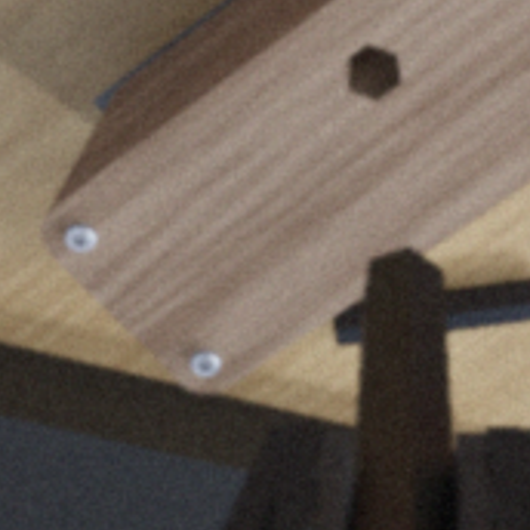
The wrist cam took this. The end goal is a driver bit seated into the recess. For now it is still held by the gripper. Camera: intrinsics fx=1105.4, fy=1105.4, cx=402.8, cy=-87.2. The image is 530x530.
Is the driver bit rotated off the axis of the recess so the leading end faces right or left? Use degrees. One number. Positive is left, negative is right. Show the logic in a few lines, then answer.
Leading end at [403, 279]
20 mm back along its center line: [403, 441]
If it were straight, that would be at [403, 441]
The difference has a component of 0.0 px right
At about 13.33 px/mm, that's 0.0 / 13.33 = 0.0 mm
Its tail end leans asin(0.0 / 20) = 0° that way
So: 0
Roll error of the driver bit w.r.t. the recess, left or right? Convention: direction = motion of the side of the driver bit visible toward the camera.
Right
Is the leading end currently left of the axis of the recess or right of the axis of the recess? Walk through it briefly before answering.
Leading end at [403, 279], recess at [372, 72]
Gap along the axis ≈ 44.6 mm
Pushed straight in, it lands at [403, 73]
Its miss has a component of 30.8 px right
Scale that way ≈ 7.63 px/mm
Offset = 30.8 / 7.63 = 4.0 mm
So: Right
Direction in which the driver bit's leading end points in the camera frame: [0.00, -0.29, 0.96]
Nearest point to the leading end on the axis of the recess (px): [359, 278]
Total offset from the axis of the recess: 4.0 mm
